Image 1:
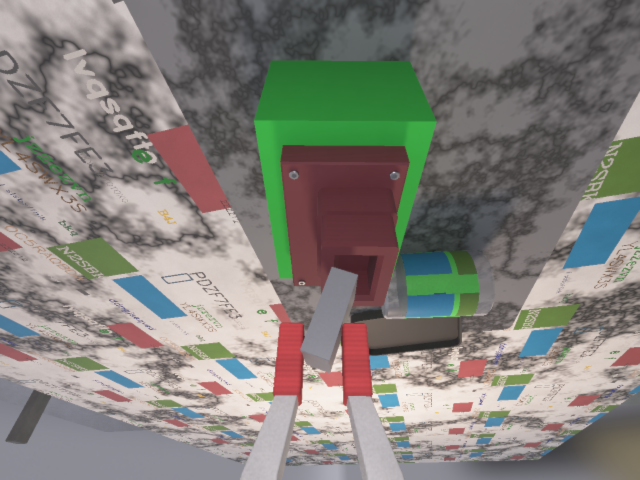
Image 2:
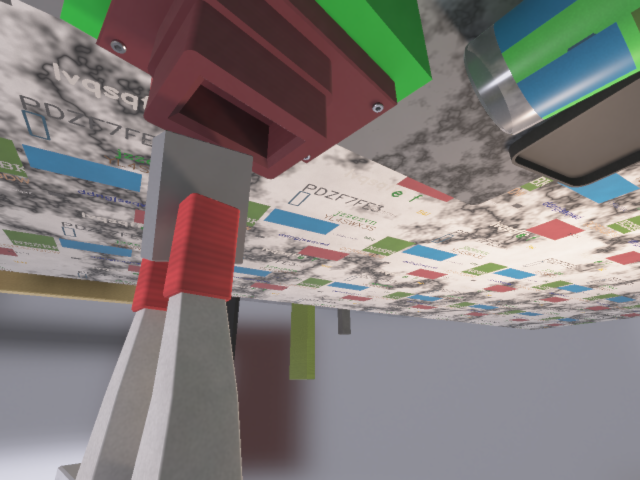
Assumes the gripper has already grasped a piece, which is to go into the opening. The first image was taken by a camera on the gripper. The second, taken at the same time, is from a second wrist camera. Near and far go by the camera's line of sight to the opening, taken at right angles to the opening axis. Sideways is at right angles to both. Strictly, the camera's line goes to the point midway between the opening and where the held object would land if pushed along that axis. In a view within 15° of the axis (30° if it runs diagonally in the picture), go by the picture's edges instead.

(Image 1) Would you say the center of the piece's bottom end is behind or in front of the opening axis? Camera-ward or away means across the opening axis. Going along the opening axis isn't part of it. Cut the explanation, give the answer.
in front

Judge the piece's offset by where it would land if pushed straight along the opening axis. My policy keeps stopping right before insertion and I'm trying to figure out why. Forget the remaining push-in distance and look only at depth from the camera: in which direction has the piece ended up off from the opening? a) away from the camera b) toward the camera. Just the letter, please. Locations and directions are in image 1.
b

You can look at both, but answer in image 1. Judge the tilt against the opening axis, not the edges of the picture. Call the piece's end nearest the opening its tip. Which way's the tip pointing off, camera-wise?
Toward the camera.

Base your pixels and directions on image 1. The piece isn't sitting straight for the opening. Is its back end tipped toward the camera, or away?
Away

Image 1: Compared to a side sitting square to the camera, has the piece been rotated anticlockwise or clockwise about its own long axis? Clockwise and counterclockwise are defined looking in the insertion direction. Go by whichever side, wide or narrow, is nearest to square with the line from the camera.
anticlockwise
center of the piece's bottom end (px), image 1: (344, 283)
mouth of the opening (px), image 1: (355, 280)
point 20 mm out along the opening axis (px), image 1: (359, 323)
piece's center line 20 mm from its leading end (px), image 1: (327, 331)
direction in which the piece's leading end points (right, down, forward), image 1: [0.34, -0.81, 0.47]
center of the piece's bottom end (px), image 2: (205, 146)
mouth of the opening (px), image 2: (240, 130)
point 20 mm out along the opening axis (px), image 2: (233, 190)
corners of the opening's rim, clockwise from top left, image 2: (203, 84), (296, 141), (266, 163), (177, 118)
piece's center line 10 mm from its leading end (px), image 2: (202, 182)
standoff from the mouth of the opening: 6.4 mm
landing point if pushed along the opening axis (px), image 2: (208, 128)
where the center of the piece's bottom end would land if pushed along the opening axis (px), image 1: (343, 270)

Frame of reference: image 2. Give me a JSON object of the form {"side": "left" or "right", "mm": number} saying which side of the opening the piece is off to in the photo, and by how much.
{"side": "left", "mm": 8.5}

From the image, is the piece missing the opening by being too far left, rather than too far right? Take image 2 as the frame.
Yes
